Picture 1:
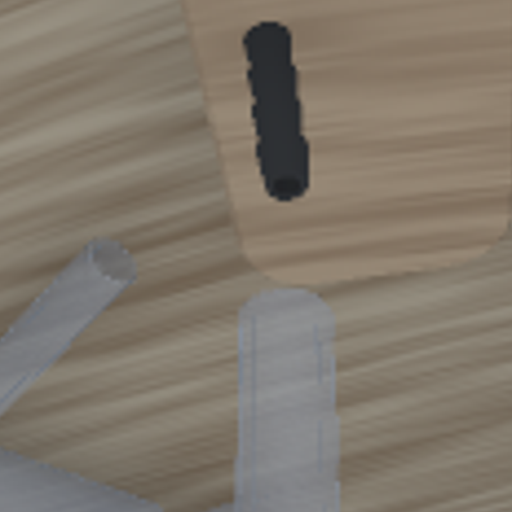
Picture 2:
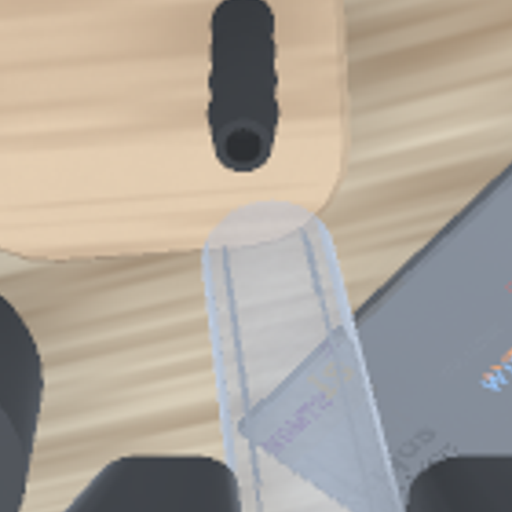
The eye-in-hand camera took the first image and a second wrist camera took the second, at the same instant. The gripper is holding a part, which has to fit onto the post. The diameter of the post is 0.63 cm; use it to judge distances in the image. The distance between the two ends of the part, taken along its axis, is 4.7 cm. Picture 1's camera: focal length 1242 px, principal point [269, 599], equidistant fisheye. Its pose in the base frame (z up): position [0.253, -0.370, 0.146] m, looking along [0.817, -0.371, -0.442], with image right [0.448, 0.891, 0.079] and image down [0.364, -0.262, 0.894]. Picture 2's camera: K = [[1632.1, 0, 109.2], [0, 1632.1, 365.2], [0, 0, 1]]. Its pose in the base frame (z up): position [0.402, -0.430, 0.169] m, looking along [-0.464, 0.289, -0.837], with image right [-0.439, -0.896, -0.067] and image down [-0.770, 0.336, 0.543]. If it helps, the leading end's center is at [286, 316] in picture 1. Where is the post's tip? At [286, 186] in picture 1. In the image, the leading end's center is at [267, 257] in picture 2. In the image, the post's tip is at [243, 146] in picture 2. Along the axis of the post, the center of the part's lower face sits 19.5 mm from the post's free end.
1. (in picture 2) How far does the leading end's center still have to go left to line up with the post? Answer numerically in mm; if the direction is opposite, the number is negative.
2
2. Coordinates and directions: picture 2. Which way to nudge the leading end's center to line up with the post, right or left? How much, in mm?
Left, 2 mm
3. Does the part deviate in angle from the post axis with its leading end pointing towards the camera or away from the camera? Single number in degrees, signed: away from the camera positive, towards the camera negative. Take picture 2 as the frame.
0
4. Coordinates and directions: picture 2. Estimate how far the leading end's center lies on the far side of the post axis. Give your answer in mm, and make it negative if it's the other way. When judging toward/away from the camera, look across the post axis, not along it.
0
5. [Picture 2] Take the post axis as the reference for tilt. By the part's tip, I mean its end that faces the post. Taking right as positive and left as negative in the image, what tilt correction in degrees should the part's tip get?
5°
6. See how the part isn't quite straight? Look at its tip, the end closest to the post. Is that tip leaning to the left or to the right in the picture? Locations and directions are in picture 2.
Left
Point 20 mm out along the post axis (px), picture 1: [303, 317]
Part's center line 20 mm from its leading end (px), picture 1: [287, 475]
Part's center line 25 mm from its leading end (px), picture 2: [305, 457]
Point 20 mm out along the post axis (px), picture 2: [243, 262]
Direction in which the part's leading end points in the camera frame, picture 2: [-0.01, -0.55, 0.84]
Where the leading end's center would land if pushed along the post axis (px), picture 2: [264, 144]
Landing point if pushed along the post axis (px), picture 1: [271, 188]
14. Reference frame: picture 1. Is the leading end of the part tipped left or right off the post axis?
Right
